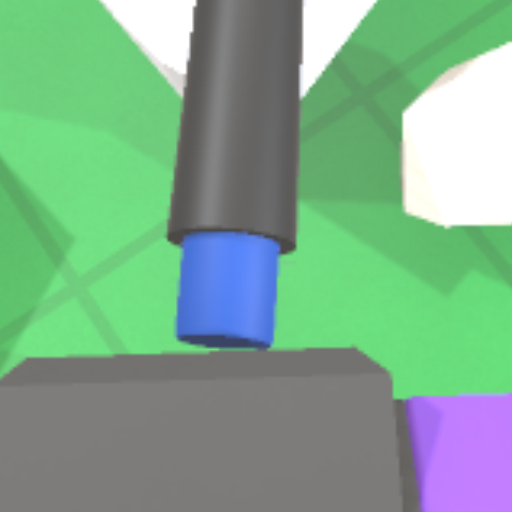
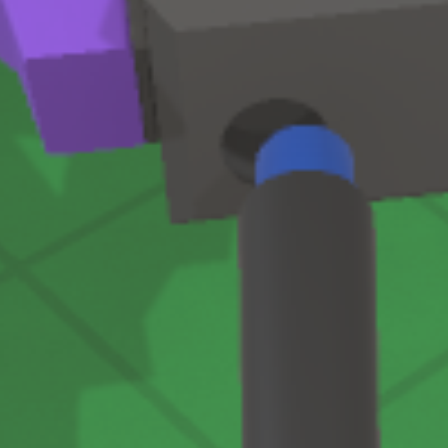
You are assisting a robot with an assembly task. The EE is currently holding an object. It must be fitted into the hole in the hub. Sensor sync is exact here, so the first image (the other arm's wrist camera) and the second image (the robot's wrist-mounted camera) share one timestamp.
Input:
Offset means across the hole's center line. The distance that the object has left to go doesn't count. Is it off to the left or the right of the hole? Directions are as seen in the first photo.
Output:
left

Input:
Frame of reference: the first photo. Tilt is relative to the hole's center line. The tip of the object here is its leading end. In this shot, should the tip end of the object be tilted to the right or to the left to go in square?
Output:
It should be tilted to the right.

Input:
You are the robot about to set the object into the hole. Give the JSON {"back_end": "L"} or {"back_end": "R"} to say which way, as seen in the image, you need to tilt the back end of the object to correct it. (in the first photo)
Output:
{"back_end": "L"}

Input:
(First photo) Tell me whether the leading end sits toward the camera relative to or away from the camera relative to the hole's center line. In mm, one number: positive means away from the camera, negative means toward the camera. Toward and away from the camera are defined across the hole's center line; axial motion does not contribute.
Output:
0
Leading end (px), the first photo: [223, 342]
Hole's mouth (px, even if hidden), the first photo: [251, 372]
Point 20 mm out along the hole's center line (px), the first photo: [241, 144]
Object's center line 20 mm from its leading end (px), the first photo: [240, 119]
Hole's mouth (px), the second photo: [275, 144]
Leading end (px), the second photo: [305, 162]
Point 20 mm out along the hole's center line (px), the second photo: [303, 291]
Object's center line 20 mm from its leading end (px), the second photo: [308, 314]
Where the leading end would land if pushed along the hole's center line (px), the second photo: [301, 145]
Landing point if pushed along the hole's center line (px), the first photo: [224, 373]
